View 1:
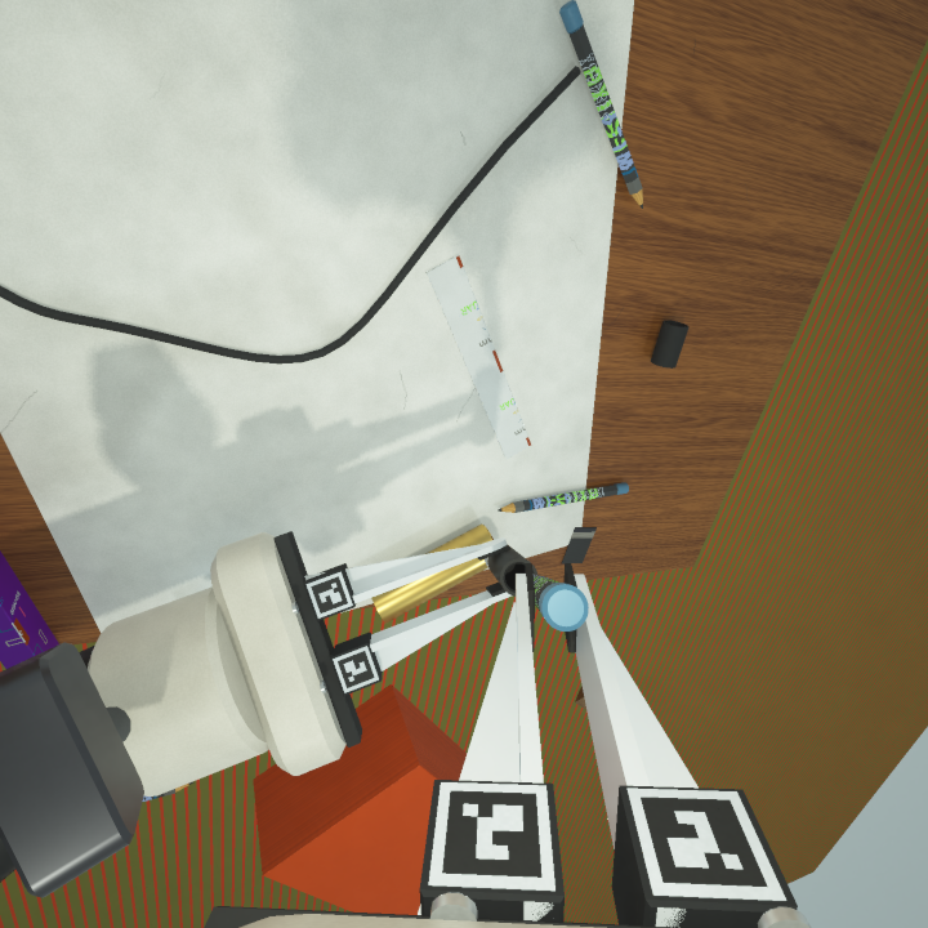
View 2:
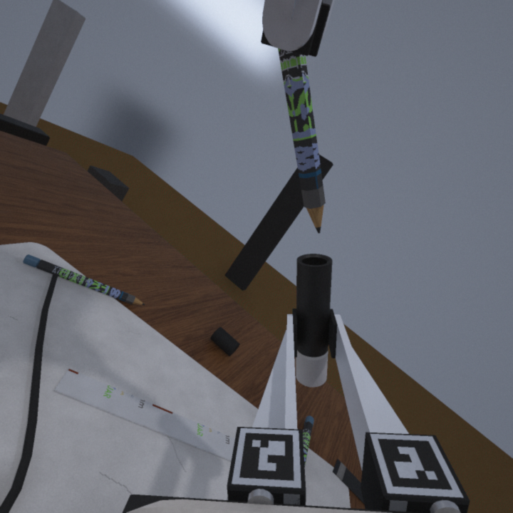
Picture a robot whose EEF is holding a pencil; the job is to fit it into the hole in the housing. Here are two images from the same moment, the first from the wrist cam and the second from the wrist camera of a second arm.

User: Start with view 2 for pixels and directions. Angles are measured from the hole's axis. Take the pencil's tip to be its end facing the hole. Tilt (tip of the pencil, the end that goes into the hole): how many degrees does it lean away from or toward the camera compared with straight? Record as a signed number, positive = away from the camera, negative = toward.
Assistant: 5°
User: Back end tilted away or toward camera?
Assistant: toward
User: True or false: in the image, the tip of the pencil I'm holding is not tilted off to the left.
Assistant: True
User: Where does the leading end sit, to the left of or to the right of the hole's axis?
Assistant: right
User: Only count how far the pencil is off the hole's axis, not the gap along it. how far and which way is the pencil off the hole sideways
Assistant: 2 mm right
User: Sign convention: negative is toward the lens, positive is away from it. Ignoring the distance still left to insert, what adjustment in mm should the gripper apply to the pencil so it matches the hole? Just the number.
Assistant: -3
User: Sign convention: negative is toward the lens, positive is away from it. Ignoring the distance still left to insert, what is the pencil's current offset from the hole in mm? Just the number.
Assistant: 3
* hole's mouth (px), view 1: (519, 577)
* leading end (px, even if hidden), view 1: (533, 584)
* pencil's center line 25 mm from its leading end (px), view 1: (537, 587)
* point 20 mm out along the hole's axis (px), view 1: (528, 587)
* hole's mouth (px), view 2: (314, 259)
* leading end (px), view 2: (319, 233)
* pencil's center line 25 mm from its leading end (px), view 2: (310, 174)
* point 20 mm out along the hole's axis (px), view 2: (315, 213)
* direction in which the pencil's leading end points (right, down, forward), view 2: [0.22, 0.89, 0.40]
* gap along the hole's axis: 11 mm
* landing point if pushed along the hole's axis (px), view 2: (318, 257)
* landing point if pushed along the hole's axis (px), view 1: (528, 579)
